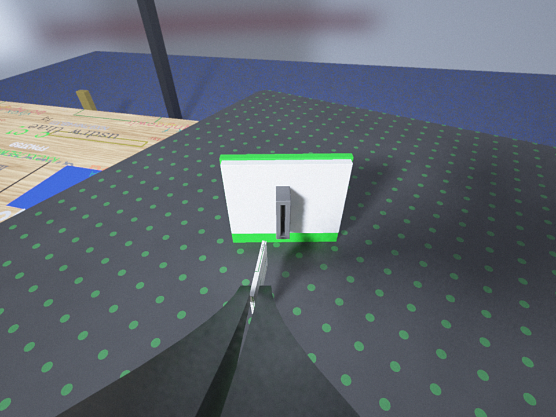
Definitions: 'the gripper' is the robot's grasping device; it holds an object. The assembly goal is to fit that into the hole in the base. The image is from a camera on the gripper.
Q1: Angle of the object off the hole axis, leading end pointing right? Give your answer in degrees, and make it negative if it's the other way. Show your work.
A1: Leading end at (265, 253)
30 mm back along its center line: (254, 303)
If it were straight, that would be at (263, 301)
The difference has a component of 9.9 px left
At about 2.03 px/mm, that's 9.9 / 2.03 = 4.9 mm
Its back end leans asin(4.9 / 30) = 9° that way, so its leading end points right
Answer: +9
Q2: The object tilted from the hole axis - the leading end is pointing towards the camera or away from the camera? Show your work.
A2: Leading end at (265, 253)
30 mm back along its center line: (254, 303)
If it were straight, that would be at (263, 301)
The difference has a component of 3.2 px away from the camera
At about 1.07 px/mm, that's 3.2 / 1.07 = 3.0 mm
Its back end leans asin(3.0 / 30) = 6° that way, so its leading end points towards the camera
Answer: towards
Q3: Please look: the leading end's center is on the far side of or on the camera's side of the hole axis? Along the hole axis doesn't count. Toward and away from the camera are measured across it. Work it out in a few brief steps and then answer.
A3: Leading end at (265, 253), hole at (283, 221)
Gap along the axis ≈ 11.3 mm
Pushed straight in, it lands at (265, 238)
Its miss has a component of 16.9 px away from the camera
Scale that way ≈ 1.2 px/mm
Offset = 16.9 / 1.2 = 14.1 mm
Answer: far side
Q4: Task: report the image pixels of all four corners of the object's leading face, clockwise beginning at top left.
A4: (262, 240), (266, 240), (267, 264), (264, 264)
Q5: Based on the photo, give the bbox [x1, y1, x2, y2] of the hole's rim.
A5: [280, 205, 285, 236]
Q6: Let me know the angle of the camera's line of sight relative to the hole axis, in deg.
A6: 44
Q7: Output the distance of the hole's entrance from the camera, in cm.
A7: 15.6 cm
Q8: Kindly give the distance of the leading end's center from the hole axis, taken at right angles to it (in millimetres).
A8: 17.4
